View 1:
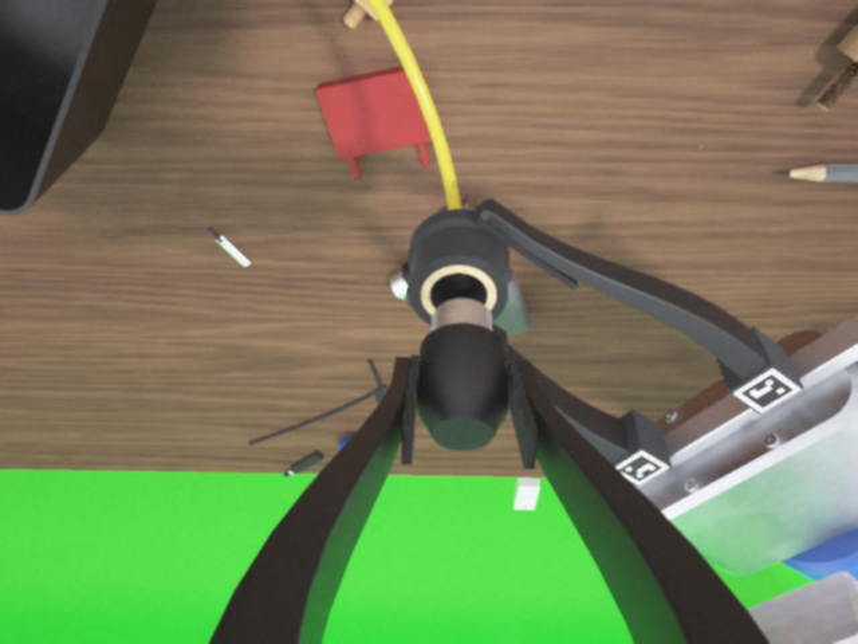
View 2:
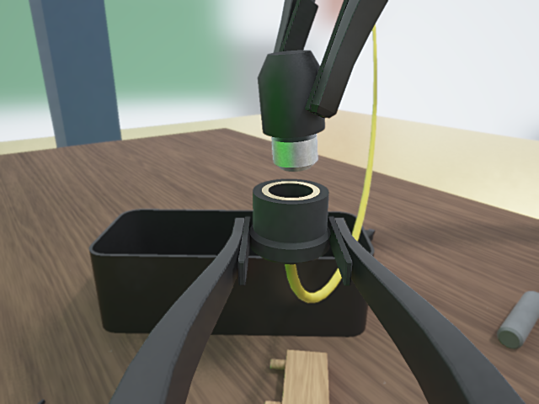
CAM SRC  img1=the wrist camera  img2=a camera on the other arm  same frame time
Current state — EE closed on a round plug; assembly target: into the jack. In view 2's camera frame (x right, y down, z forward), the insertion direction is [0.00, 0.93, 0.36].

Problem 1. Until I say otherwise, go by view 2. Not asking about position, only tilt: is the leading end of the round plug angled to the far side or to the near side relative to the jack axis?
far side
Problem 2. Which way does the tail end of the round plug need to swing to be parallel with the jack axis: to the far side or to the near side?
far side
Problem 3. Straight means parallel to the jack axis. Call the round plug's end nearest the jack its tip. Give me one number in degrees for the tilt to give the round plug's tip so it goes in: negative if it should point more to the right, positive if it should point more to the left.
+4.6°
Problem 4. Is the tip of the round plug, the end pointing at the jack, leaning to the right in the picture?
Yes
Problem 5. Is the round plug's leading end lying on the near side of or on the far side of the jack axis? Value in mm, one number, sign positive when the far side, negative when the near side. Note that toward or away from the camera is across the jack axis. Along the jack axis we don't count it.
0.3
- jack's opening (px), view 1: (458, 295)
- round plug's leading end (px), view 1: (461, 312)
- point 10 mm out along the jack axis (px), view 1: (458, 318)
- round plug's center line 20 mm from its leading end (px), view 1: (462, 369)
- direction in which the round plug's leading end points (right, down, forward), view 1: [0.03, -0.74, 0.68]
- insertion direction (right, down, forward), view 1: [0.03, -0.66, 0.75]
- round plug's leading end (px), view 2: (295, 166)
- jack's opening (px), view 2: (290, 190)
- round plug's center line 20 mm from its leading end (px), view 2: (292, 112)
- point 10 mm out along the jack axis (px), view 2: (291, 164)
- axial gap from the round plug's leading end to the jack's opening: 9.3 mm
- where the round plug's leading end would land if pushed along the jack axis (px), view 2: (295, 190)
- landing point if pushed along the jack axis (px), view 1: (461, 292)
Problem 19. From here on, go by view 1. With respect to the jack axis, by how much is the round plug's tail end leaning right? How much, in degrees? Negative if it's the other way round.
-0.1
